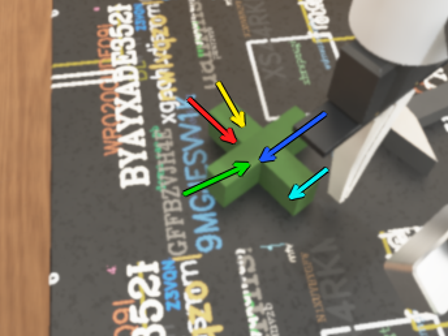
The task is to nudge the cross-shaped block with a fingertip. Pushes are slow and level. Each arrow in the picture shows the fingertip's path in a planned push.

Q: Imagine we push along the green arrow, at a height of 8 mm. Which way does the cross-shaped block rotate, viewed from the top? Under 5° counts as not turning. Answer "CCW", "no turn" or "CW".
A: no turn

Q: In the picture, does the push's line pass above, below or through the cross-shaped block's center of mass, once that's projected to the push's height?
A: Through it

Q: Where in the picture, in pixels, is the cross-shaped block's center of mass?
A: (260, 155)

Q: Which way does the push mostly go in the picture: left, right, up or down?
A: right
